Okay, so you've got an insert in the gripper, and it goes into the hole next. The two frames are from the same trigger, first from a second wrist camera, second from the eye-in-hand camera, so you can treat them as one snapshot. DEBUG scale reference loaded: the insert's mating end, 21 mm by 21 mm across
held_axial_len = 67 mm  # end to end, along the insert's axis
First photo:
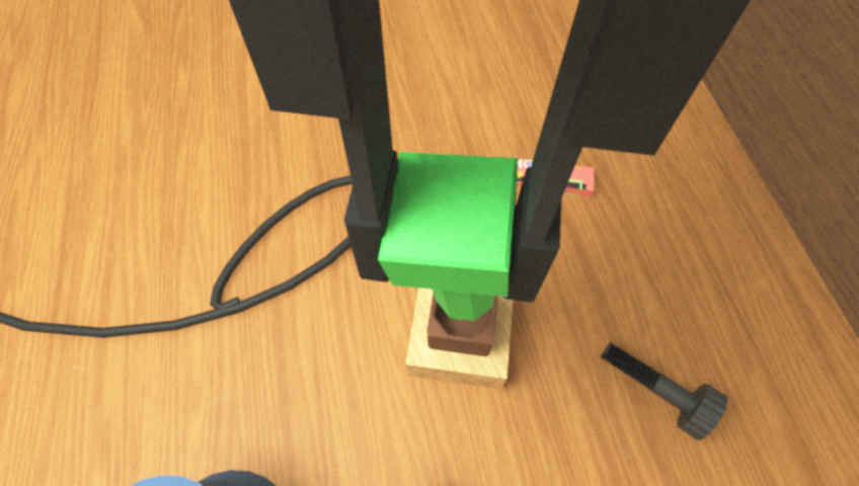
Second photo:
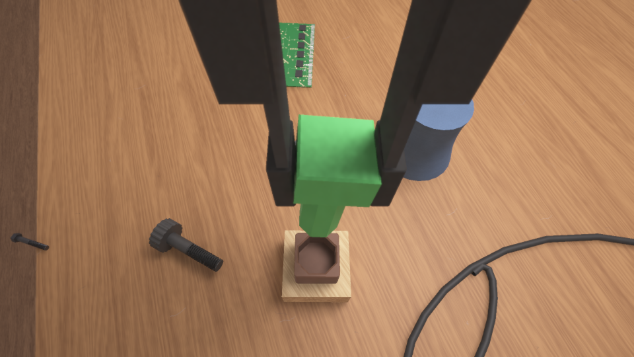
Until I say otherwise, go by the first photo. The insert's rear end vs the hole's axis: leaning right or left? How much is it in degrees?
left, 6 deg

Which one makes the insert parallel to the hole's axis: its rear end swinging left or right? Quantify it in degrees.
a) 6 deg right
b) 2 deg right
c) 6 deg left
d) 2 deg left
a

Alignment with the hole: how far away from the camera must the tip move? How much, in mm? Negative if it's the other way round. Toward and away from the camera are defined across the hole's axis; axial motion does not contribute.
8.3

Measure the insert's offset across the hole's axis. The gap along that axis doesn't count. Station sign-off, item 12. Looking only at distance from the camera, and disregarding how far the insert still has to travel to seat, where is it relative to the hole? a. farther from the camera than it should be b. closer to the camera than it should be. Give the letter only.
b

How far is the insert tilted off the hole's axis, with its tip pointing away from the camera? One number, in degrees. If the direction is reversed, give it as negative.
4

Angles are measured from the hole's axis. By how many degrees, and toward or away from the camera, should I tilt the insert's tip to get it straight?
4 degrees, toward the camera.

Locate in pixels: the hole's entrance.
(463, 308)

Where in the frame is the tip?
(465, 291)

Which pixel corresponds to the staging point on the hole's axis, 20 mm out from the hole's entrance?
(465, 291)

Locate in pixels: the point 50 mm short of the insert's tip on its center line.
(454, 233)

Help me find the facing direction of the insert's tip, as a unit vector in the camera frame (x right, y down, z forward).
[0.13, 0.40, 0.91]

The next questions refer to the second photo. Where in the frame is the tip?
(318, 219)

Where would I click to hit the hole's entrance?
(317, 254)

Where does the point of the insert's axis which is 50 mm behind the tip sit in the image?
(331, 169)

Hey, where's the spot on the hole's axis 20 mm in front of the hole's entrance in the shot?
(317, 244)

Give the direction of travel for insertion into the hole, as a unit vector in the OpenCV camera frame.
[-0.02, 0.48, 0.88]

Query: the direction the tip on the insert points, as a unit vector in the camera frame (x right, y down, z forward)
[-0.12, 0.53, 0.84]

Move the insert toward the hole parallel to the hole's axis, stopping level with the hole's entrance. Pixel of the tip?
(316, 241)

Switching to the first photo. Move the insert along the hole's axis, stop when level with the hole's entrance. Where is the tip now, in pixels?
(461, 326)

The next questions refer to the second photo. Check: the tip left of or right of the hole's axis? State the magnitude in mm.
left, 0.8 mm
